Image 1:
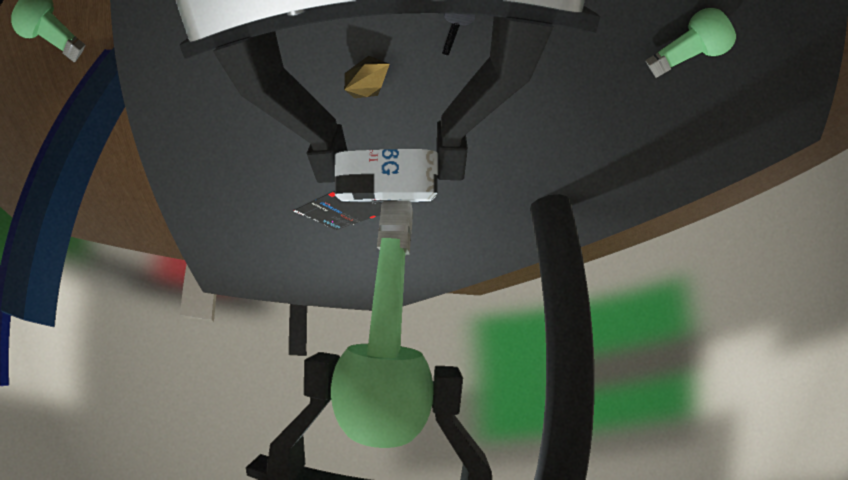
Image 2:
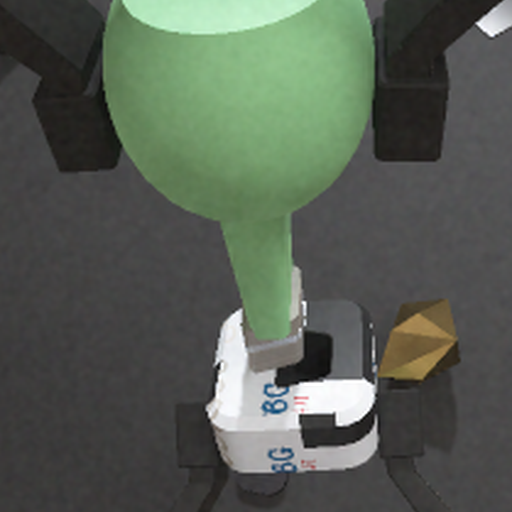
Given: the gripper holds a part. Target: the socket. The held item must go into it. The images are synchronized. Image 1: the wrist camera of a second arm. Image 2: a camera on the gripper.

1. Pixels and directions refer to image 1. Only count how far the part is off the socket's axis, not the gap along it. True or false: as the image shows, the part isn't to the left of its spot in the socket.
True

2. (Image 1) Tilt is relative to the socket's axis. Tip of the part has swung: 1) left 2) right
2

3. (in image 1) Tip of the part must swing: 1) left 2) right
1

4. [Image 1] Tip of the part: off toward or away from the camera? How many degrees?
Away, 15°

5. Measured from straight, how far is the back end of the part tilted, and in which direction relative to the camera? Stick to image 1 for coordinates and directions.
15°, toward the camera

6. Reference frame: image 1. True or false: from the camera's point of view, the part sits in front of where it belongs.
False
